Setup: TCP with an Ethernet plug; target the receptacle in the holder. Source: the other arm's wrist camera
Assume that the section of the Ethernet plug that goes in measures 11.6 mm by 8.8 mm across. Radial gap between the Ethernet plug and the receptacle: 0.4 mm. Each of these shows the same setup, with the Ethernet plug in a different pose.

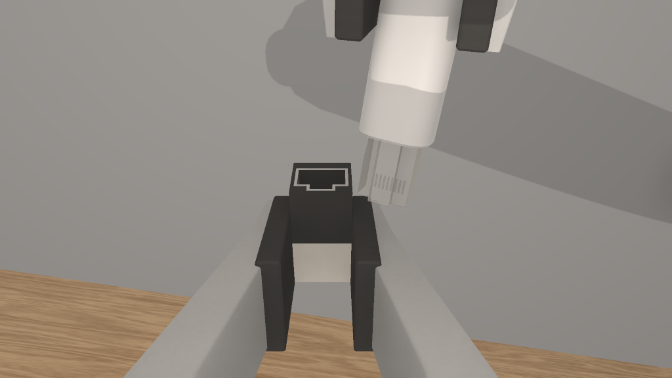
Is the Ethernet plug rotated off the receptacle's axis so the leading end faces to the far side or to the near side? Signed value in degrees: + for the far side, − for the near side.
-10
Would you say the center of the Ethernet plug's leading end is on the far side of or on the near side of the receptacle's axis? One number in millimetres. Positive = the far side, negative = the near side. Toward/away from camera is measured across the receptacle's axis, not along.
-10
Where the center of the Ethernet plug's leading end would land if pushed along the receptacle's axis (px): (384, 200)

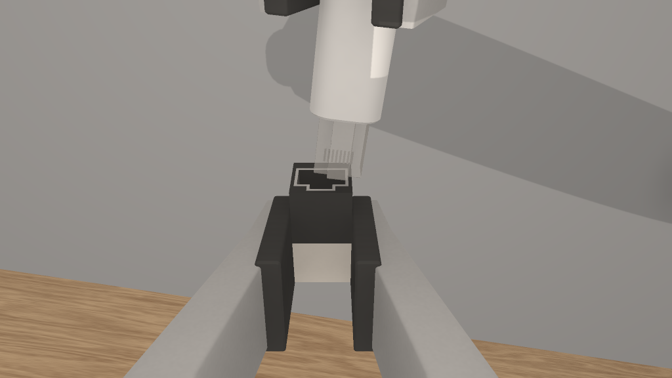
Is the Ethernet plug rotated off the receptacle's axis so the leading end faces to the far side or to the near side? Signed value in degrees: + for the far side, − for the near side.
-4
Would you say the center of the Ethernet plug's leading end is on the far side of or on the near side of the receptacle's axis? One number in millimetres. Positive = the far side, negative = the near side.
-3
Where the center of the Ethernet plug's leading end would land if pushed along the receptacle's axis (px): (337, 183)

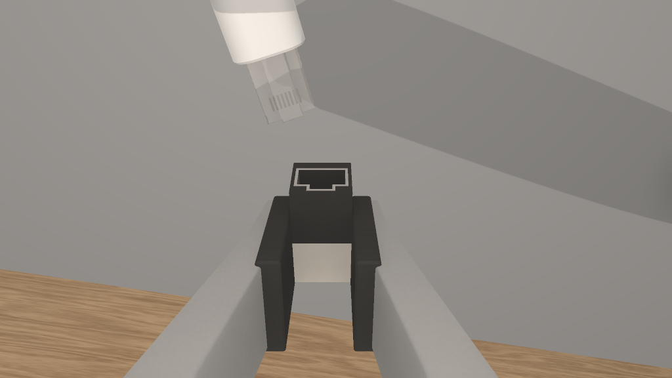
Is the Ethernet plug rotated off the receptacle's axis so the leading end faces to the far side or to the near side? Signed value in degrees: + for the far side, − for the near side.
-3
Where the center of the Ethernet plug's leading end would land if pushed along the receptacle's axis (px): (293, 177)

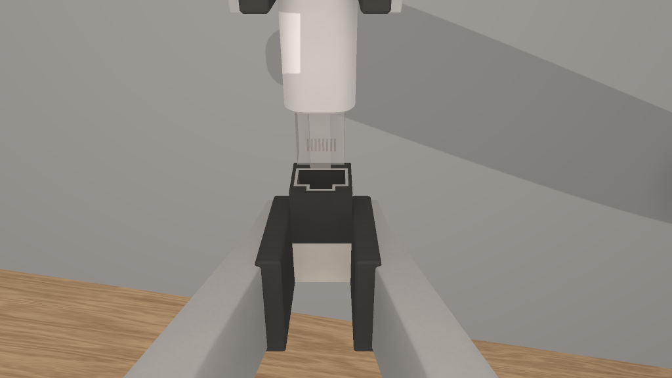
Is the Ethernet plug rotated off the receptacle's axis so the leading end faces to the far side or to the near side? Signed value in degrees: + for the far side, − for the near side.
0
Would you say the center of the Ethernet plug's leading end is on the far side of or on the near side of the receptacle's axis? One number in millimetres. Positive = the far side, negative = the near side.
0
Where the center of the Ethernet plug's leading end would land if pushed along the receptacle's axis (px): (321, 177)

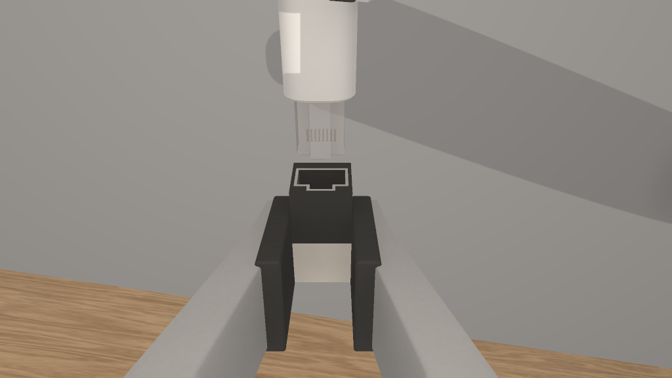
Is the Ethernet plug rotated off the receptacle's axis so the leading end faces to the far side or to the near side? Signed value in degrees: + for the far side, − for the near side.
0
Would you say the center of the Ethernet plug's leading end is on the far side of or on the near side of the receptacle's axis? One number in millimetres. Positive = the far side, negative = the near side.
0
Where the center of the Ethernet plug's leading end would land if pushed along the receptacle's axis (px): (321, 176)

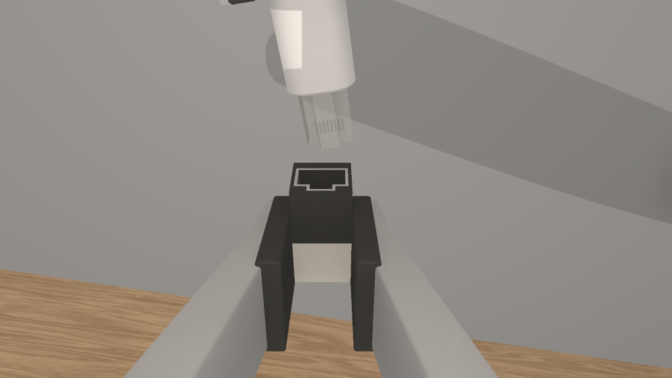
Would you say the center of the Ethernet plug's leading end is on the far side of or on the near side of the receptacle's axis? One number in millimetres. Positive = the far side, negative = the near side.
+5
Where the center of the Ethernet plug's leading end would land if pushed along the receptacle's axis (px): (331, 167)
